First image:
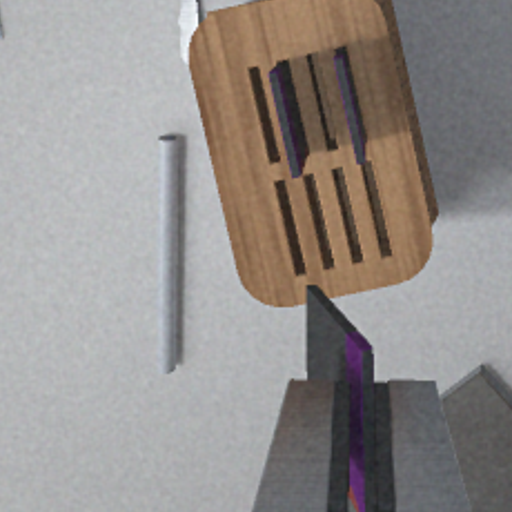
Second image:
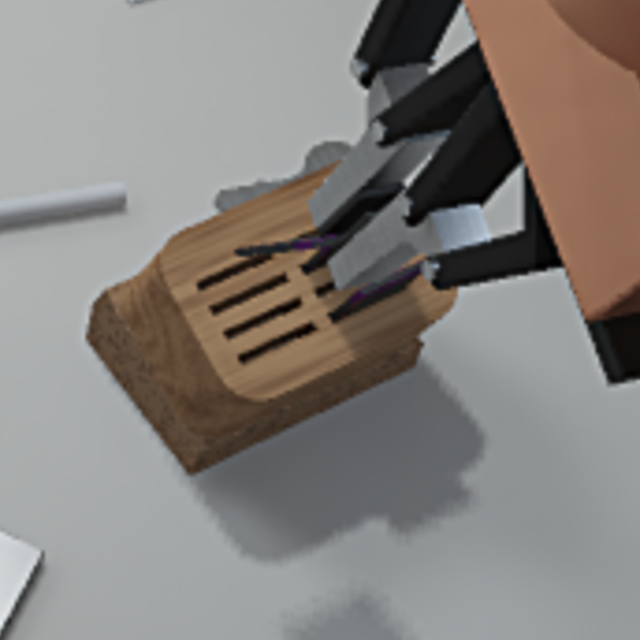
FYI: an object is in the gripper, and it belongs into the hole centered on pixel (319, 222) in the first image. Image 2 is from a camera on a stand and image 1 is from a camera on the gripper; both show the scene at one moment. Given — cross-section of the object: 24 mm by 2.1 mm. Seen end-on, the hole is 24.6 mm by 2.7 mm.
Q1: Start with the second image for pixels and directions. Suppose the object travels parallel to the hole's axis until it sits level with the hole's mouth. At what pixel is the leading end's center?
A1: (218, 304)
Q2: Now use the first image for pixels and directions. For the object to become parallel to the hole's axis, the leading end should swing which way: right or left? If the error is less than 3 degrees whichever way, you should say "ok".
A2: right
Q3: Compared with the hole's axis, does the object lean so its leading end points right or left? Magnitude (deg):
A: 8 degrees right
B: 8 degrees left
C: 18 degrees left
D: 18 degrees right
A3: C
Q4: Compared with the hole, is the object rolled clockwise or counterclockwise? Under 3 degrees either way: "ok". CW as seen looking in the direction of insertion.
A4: clockwise
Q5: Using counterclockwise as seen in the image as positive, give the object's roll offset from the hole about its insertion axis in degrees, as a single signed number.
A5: -13
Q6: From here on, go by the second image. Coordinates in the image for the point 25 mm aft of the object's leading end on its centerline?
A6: (336, 239)
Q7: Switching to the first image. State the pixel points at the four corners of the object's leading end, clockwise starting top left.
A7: (305, 285), (315, 284), (317, 415), (306, 417)
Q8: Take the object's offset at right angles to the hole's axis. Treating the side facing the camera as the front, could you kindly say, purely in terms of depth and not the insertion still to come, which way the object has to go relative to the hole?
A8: Toward the front
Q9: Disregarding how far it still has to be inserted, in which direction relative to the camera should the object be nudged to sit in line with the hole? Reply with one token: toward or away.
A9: toward
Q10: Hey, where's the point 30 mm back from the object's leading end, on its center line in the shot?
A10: (364, 428)
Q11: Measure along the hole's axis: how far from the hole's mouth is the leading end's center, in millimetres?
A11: 41.2 mm
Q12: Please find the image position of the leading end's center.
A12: (311, 349)
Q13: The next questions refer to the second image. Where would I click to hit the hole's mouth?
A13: (250, 294)
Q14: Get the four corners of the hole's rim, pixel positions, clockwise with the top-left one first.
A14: (209, 307), (285, 272), (290, 281), (214, 316)
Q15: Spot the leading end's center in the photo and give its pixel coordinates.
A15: (276, 246)
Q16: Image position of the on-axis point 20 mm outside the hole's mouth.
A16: (278, 266)
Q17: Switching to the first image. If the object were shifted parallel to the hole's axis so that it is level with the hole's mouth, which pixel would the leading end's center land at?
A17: (324, 259)
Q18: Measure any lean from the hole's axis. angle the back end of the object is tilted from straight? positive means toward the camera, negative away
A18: +11°
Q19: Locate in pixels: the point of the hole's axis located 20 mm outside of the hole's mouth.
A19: (313, 254)
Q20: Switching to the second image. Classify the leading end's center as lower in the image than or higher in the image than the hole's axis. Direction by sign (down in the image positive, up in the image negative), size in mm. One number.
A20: 3.6
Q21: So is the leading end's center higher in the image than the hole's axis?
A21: no
